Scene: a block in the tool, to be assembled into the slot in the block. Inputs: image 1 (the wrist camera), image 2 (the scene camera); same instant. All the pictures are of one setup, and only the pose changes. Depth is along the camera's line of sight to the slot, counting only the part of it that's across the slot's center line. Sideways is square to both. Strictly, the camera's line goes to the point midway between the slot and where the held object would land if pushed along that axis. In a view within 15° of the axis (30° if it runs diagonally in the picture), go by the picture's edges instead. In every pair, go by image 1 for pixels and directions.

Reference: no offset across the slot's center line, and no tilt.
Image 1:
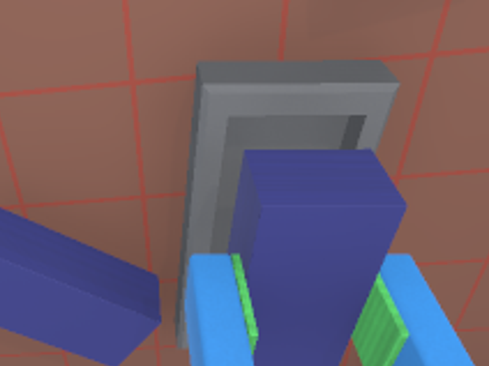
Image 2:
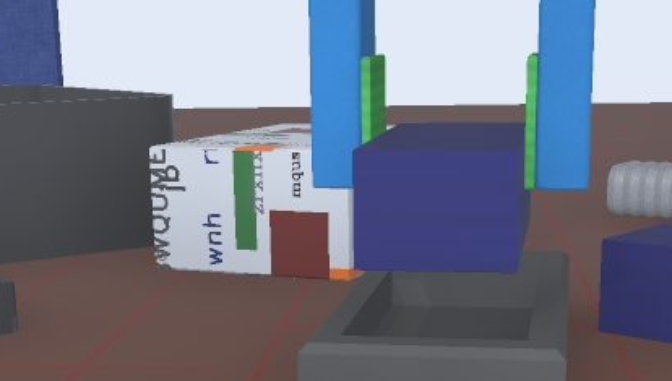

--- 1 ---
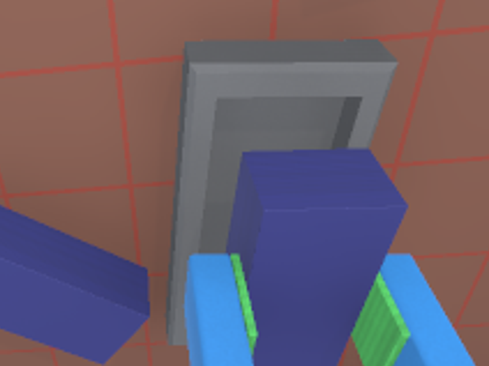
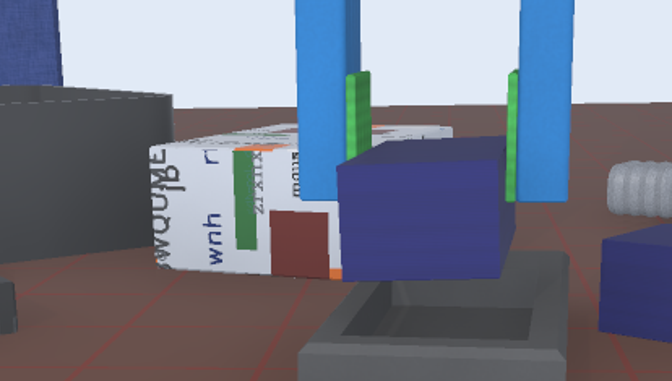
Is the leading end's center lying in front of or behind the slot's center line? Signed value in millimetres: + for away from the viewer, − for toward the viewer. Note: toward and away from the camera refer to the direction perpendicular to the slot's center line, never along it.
7
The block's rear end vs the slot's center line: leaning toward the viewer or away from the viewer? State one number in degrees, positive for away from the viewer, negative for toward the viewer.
2
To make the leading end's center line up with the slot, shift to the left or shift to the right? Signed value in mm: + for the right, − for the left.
-1
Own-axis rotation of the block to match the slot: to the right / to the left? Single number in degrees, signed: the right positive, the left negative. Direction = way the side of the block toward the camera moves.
0
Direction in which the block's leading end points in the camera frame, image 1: [-0.03, -0.66, 0.75]
